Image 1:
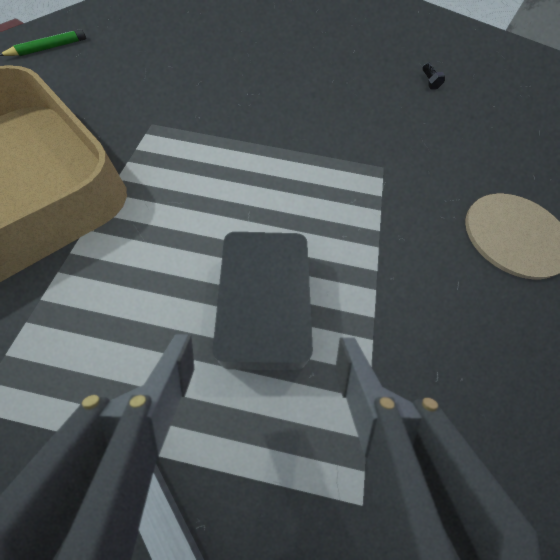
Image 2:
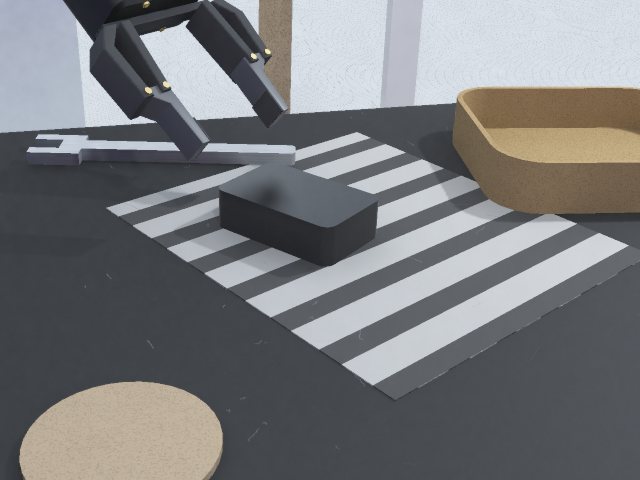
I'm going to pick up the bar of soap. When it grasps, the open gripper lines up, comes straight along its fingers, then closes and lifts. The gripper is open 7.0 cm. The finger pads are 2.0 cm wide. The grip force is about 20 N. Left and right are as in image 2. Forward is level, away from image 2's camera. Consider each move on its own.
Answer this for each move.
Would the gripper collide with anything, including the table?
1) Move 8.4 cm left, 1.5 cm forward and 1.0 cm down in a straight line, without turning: No.
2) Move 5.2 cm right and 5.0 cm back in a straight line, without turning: No.
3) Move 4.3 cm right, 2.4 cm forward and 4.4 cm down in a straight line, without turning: Yes.
